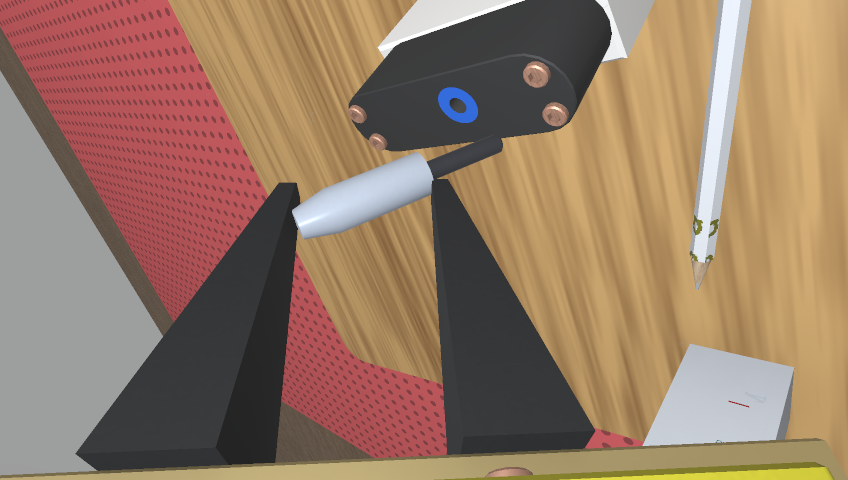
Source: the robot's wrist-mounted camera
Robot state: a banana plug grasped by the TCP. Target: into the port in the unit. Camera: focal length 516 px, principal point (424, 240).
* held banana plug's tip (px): (499, 142)
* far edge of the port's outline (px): (454, 111)
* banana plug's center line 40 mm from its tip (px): (321, 215)
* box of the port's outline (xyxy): [449, 97, 466, 113]
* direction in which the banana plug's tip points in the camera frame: [0.88, -0.39, 0.26]
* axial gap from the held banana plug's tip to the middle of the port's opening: 7 mm
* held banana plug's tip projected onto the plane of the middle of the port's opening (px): (512, 119)
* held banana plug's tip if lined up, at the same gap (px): (443, 127)
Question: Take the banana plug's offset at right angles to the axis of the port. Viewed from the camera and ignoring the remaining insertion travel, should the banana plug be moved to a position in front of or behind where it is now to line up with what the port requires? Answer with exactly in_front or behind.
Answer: behind
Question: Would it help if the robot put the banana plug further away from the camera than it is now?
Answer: Yes
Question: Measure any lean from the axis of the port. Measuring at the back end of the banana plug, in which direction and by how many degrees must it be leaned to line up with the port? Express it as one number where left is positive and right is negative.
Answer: -33°
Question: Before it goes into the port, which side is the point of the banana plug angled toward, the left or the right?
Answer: It's angled toward the right.
